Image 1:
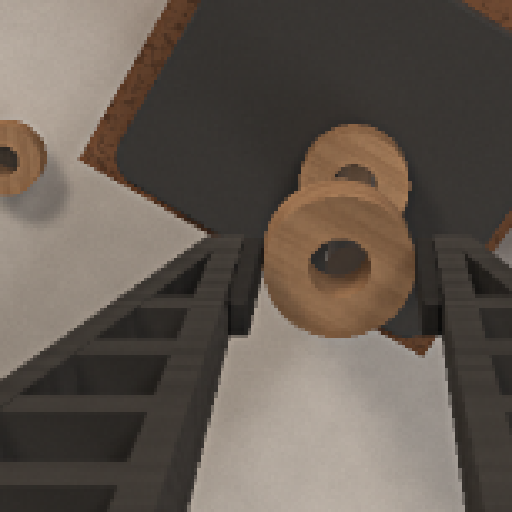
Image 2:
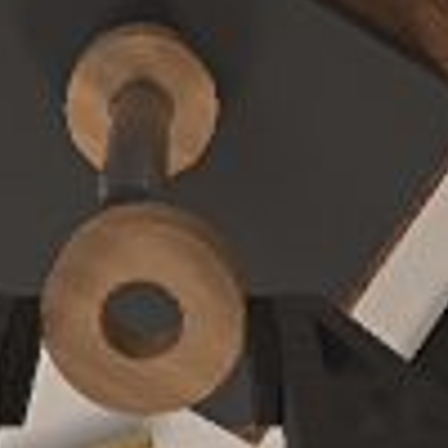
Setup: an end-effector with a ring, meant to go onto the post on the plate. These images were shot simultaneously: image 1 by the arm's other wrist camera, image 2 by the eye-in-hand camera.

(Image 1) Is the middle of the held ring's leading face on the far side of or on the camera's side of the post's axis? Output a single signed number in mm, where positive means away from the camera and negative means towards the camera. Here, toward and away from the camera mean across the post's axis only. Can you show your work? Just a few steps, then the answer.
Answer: Image 1: leading end at [337, 248], post at [351, 270]
Image 2: leading end at [148, 296], post at [131, 219]
Let g be the gap along the axis, d the offset away from image 1's camera, and s the offset to the right in image 1
s ≈ -2.1 mm
In image 1 it looks -3.0 mm out along the axis: 0.33 g + 0.94 d + 0.02 s = -3.0
In image 2 it looks 7.6 mm out along the axis: 0.32 g - 0.95 d + 0.04 s = 7.6
Solving: g = 7.2 mm, d = -5.7 mm
=> -5.7
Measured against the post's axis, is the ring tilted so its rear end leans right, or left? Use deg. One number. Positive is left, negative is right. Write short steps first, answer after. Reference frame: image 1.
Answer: Leading end at [337, 248]
10 mm back along its center line: [341, 276]
If it were straight, that would be at [335, 272]
The difference has a component of 5.8 px right
At about 7.88 px/mm, that's 5.8 / 7.88 = 0.7 mm
Its rear end leans asin(0.7 / 10) = 4° that way, so its leading end points left
=> -4
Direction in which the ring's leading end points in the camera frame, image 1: [-0.07, -0.31, 0.95]
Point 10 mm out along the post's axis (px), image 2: [128, 251]
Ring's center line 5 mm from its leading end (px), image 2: [143, 312]
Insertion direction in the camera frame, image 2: [0.00, -0.32, 0.95]
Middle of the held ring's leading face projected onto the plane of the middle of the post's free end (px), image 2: [149, 271]
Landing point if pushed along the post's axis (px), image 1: [338, 231]
